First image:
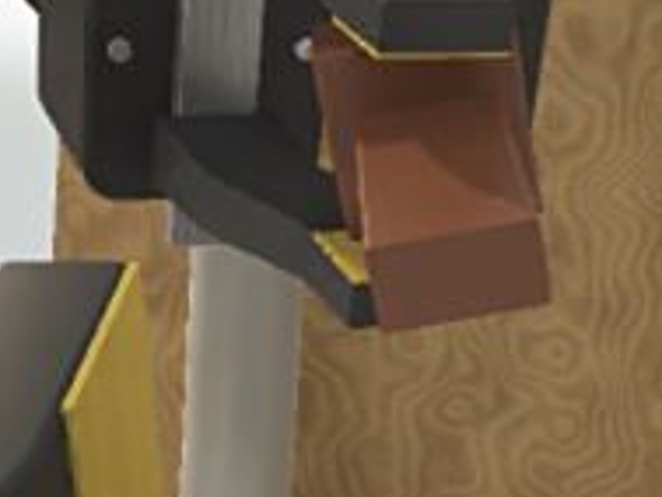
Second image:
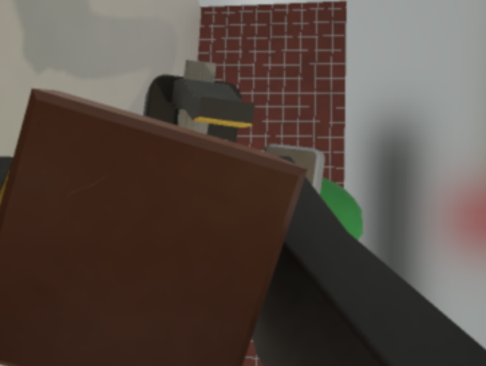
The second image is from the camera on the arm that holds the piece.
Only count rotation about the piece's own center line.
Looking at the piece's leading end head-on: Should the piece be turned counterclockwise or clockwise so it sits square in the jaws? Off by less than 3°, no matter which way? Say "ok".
clockwise
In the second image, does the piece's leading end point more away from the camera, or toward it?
away
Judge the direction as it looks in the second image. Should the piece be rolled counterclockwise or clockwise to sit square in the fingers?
counterclockwise
